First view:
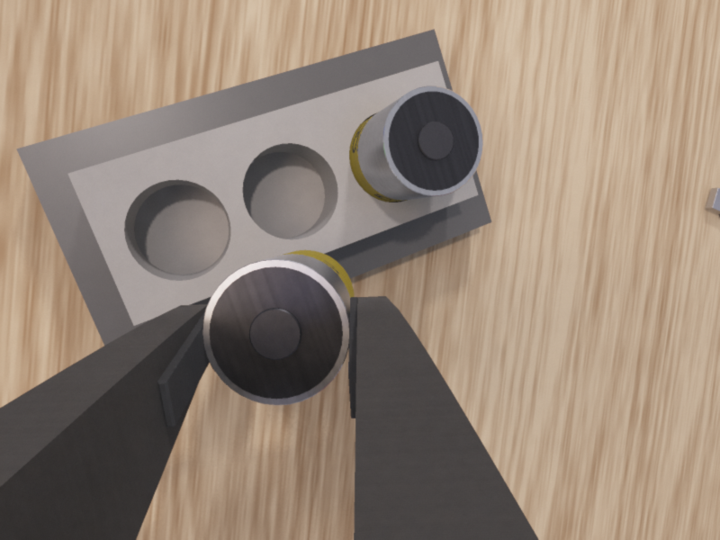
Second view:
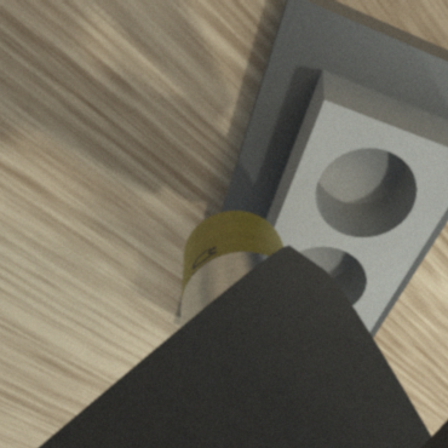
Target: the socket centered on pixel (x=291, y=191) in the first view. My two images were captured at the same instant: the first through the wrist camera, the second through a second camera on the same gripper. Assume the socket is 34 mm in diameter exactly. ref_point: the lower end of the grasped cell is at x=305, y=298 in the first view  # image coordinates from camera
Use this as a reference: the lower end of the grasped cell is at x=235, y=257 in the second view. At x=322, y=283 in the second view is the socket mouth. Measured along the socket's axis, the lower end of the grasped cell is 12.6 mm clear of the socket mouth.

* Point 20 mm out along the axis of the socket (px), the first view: x=300, y=188
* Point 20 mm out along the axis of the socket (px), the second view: x=323, y=319
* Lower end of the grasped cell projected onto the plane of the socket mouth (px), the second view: x=239, y=235
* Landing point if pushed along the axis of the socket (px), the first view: x=299, y=293
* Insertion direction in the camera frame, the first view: [-0.28, -0.08, 0.96]

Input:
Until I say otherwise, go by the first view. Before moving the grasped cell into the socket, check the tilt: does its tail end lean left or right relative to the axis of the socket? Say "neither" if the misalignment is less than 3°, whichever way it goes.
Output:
Left

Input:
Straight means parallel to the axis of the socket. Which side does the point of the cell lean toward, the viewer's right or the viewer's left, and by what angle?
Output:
The viewer's right, 16°

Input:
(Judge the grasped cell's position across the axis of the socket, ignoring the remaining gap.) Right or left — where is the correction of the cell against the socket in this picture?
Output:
Left

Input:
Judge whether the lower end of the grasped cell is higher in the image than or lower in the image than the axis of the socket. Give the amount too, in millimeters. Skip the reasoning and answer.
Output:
36.5 mm lower

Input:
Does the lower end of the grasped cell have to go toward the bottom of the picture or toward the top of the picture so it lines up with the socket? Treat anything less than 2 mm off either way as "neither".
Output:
Up
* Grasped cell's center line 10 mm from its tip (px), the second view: x=237, y=270
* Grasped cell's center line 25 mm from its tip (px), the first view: x=296, y=309
